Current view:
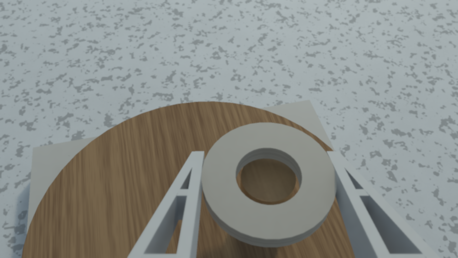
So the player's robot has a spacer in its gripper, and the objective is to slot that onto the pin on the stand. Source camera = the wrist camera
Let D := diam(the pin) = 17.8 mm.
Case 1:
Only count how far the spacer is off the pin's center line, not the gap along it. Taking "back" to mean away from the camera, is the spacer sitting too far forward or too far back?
too far forward
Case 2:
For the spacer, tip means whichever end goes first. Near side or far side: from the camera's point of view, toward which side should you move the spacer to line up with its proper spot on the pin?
Far side
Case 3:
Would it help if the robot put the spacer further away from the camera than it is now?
Yes
